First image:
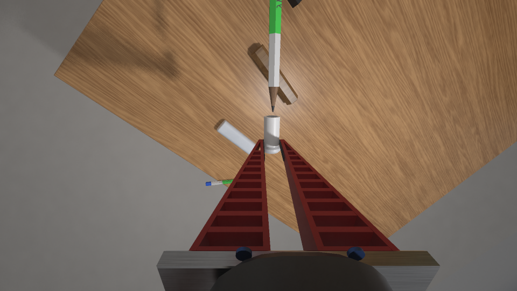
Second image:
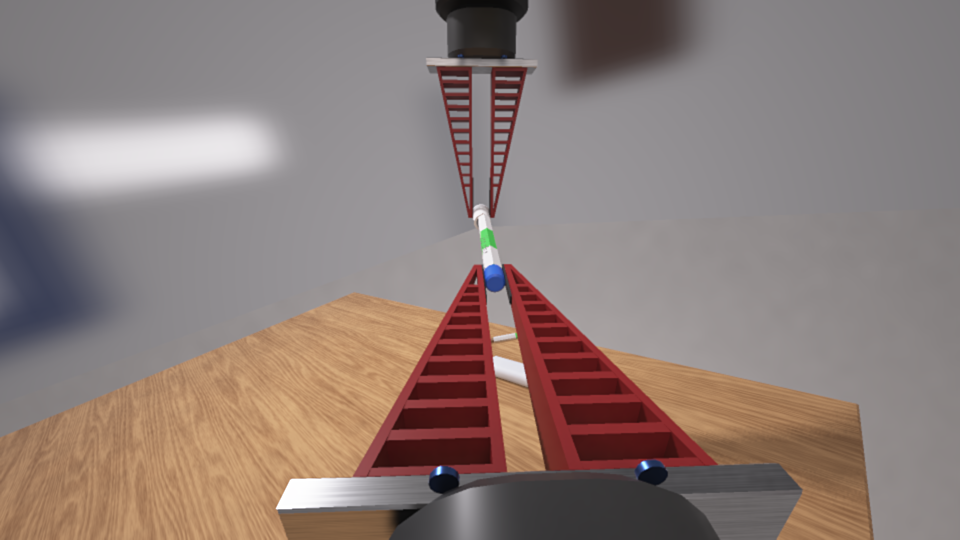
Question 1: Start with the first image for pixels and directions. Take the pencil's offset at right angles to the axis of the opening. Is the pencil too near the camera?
Yes
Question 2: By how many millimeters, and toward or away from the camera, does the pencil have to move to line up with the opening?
9 mm away from the camera.
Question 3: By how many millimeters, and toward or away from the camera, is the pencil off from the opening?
9 mm toward the camera.
